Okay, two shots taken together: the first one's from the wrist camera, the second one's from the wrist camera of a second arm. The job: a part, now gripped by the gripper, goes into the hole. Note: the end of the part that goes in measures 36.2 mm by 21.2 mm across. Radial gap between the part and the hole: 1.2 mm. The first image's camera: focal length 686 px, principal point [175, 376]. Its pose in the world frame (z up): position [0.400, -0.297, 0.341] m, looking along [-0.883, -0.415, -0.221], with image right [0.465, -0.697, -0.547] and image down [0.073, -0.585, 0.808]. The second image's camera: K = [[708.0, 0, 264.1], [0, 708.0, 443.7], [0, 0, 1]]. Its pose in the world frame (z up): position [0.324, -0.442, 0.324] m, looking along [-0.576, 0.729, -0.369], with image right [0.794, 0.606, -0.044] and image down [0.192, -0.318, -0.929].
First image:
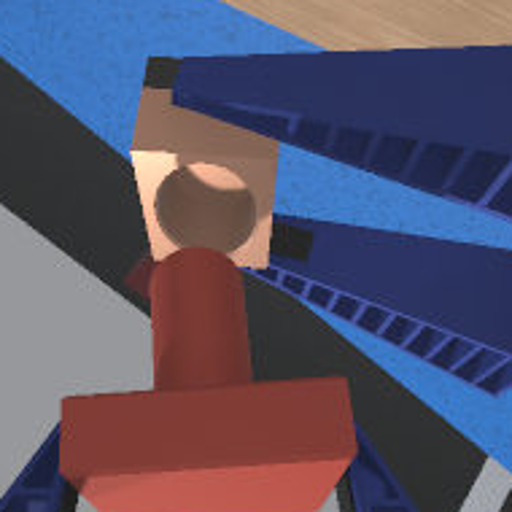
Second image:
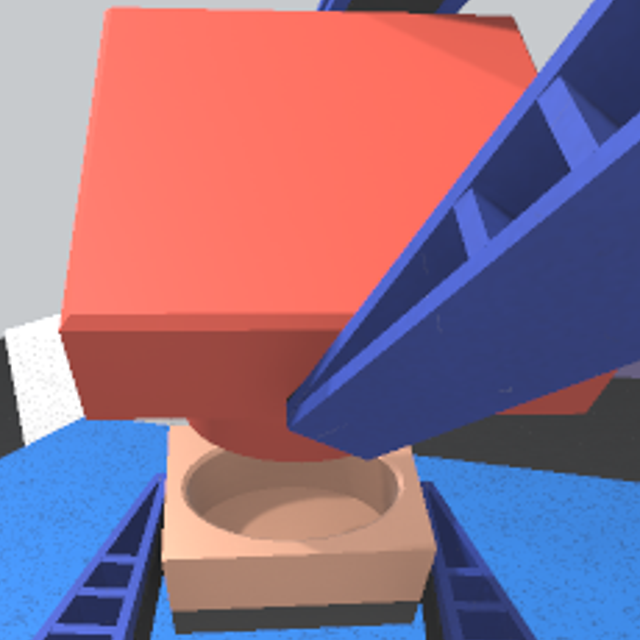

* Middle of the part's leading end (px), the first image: [196, 289]
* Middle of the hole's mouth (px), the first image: [206, 216]
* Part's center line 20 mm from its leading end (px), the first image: [202, 370]
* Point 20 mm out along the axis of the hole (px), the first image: [196, 291]
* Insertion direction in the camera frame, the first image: [0.13, -0.93, 0.33]
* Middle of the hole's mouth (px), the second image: [293, 483]
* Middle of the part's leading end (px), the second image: [296, 405]
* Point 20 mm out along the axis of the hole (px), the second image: [297, 403]
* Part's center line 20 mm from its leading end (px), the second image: [308, 321]
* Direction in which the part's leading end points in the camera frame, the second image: [-0.04, 0.53, 0.85]
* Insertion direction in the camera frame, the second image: [0.00, 0.68, 0.73]
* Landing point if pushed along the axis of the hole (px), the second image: [292, 482]
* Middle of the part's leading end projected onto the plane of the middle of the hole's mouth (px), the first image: [206, 216]
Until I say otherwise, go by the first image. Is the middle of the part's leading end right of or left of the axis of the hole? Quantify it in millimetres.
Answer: Left, 0.1 mm
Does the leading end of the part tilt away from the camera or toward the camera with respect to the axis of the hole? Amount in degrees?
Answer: Away, 3°
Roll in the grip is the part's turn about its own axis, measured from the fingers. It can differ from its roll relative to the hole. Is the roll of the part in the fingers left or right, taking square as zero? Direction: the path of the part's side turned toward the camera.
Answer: Left
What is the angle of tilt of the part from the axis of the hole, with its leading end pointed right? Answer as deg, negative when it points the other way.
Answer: -11
